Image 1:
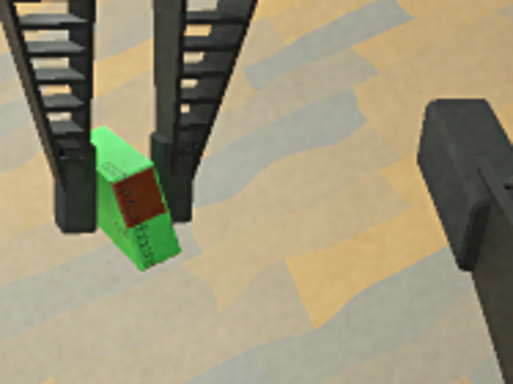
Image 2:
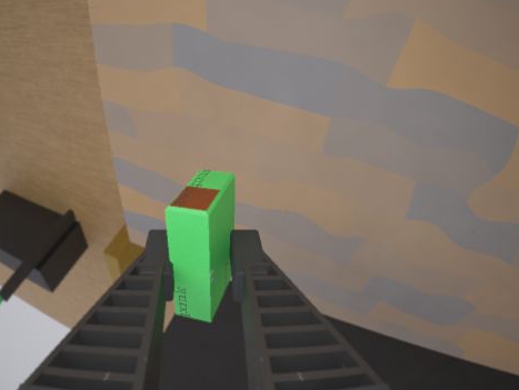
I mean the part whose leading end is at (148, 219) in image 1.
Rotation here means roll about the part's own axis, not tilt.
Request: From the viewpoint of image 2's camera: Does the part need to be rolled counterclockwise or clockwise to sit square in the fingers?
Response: counterclockwise

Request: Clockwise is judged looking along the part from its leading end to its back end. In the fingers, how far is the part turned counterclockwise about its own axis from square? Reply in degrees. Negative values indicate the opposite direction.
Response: 19

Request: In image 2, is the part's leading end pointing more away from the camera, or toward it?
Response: away
